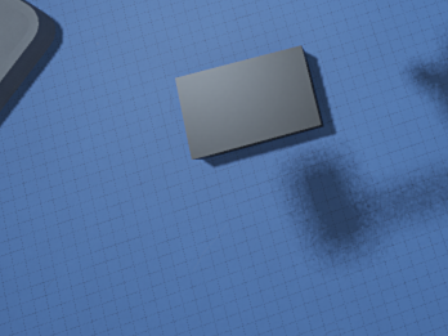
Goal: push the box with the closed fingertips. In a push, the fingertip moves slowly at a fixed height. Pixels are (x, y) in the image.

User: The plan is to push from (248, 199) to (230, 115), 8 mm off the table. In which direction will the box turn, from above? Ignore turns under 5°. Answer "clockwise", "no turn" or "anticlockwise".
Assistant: clockwise
